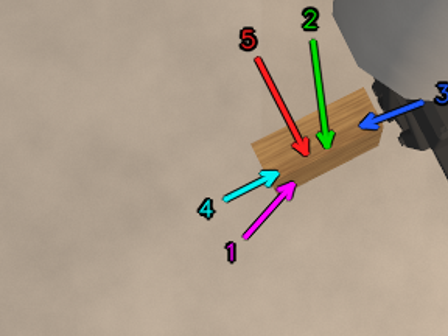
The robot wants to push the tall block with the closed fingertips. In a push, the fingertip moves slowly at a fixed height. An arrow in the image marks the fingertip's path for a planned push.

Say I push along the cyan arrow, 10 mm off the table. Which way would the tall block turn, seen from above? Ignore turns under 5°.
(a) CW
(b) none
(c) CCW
b
